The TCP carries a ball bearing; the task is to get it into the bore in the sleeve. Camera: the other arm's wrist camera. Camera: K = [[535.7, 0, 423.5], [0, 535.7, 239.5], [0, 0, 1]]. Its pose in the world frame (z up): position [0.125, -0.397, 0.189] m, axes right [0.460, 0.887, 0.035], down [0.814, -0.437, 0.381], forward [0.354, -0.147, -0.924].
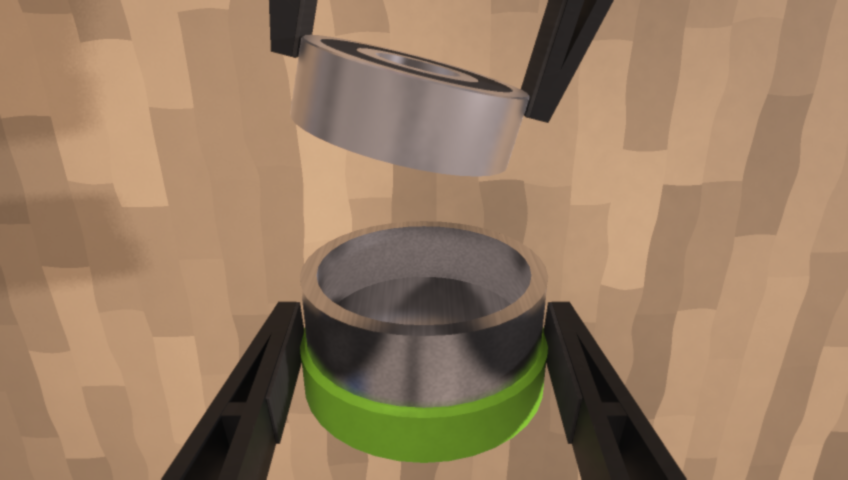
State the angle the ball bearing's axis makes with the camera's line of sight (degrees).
78 degrees
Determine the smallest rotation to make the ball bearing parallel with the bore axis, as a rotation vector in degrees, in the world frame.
[1, 0, 14]
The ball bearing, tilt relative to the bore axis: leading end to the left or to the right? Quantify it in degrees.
Left, 14 degrees
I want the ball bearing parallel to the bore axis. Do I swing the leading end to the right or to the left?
Right
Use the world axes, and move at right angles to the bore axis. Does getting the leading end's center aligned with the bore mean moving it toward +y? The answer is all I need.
Yes
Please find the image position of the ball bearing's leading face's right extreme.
[505, 161]
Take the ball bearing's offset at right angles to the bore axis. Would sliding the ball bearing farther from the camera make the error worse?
Yes
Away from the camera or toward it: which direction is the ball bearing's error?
Away from the camera.
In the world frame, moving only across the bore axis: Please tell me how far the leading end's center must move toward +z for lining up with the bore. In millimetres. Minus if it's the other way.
6.4
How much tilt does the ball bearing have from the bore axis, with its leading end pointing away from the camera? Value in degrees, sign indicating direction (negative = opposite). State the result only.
-1
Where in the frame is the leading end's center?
[401, 136]
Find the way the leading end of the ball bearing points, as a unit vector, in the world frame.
[0.75, -0.66, -0.02]
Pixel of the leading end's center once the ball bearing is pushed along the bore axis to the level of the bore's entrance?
[403, 254]
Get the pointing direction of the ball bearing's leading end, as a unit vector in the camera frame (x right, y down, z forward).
[-0.24, 0.89, 0.38]
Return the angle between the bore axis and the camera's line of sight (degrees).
63 degrees
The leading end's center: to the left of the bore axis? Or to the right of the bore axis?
Left
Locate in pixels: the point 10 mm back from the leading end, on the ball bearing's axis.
[413, 87]
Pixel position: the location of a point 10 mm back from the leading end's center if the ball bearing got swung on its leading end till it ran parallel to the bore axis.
[400, 85]
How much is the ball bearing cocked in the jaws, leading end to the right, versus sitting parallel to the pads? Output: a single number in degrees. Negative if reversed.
0
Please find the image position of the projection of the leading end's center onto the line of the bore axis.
[424, 143]
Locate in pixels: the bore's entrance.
[424, 266]
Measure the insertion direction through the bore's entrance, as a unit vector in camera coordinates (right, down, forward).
[0.00, 0.91, 0.41]
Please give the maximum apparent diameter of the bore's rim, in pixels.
214 px
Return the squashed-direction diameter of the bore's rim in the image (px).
98 px
